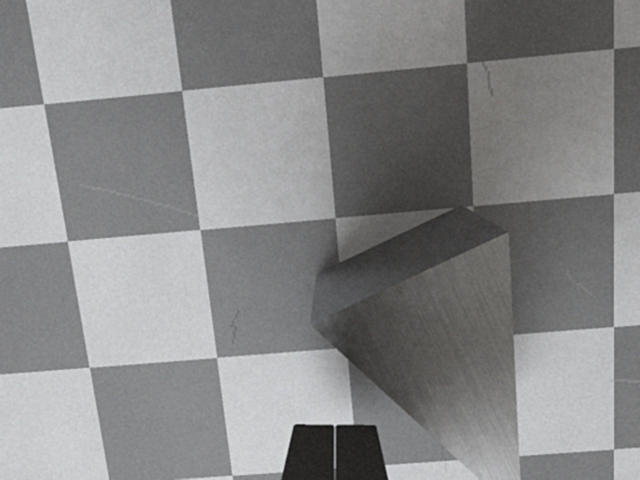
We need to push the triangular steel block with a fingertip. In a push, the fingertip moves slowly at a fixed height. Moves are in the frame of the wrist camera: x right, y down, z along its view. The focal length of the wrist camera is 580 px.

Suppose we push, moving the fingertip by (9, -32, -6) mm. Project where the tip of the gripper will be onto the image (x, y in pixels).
(388, 311)

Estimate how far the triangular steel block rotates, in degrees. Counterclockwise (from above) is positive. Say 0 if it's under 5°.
-42
